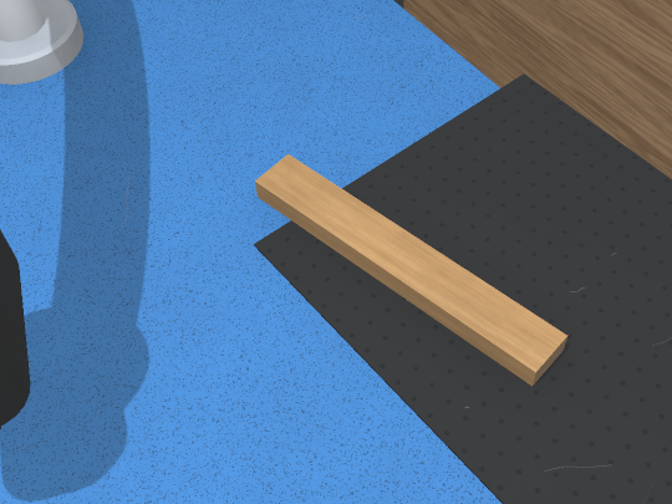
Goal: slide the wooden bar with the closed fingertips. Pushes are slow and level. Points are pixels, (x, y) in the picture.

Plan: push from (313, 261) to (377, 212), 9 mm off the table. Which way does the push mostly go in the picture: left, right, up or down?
right

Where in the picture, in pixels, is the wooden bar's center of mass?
(400, 260)

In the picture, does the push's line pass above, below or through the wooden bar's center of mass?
Above it

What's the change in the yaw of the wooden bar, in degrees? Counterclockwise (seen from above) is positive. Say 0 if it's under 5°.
-22
